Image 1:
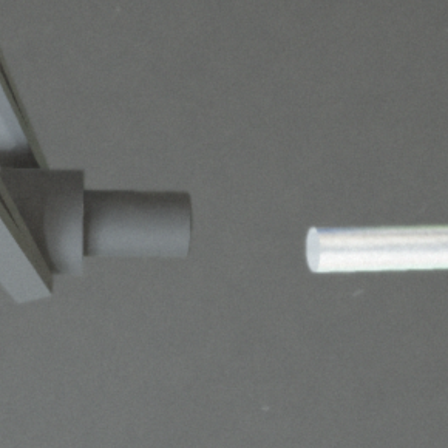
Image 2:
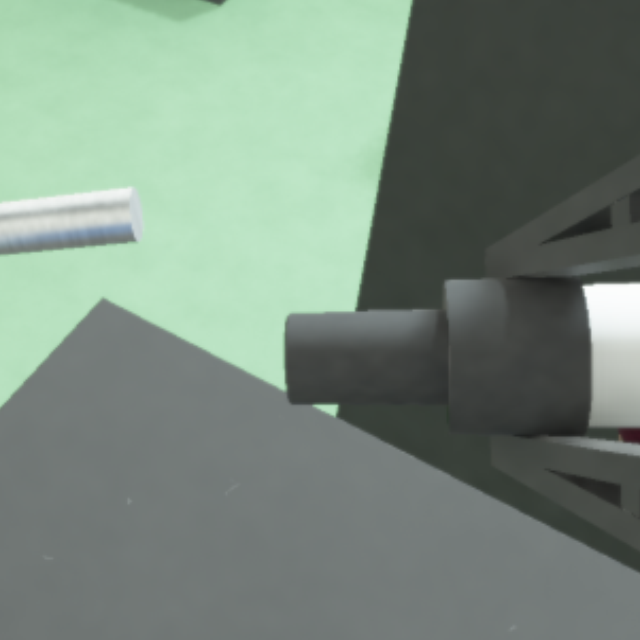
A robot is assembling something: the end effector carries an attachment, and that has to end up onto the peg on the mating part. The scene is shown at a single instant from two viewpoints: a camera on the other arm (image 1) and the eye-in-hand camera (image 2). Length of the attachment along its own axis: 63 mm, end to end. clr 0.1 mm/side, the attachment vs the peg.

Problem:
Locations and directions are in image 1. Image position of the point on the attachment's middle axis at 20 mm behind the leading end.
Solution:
(57,222)
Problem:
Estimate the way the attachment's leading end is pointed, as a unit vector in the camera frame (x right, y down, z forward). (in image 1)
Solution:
[0.99, 0.02, 0.10]
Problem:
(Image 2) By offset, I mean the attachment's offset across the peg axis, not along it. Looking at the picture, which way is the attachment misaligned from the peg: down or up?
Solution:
Down
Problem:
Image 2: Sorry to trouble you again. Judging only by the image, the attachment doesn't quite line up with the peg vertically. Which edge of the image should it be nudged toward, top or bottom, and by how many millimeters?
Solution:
Top, 17 mm
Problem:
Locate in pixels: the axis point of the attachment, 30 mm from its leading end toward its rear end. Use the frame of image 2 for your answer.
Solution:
(595,355)
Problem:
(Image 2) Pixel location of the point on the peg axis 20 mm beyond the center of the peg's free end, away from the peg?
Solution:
(330,193)
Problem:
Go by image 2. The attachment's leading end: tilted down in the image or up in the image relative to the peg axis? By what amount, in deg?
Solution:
Up, 3 degrees
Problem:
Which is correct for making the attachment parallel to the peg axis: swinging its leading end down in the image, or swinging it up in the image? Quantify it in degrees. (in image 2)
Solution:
Down, 3 degrees
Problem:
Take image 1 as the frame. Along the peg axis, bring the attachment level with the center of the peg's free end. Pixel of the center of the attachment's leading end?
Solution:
(274,222)
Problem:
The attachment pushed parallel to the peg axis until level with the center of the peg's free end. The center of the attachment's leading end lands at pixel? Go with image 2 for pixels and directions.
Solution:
(165,365)
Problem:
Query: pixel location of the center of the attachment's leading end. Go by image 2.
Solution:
(288,358)
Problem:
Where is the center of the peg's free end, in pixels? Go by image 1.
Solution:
(313,249)
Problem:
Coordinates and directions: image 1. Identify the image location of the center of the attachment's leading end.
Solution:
(188,224)
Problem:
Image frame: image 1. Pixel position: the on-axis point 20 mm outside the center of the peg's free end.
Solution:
(164,253)
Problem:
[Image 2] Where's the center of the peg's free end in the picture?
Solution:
(136,214)
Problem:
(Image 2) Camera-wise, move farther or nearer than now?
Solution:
Nearer
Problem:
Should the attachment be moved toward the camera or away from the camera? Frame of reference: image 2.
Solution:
toward the camera
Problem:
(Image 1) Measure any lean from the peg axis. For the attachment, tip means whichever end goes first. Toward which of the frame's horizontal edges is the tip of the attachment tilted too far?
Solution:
Toward the bottom edge
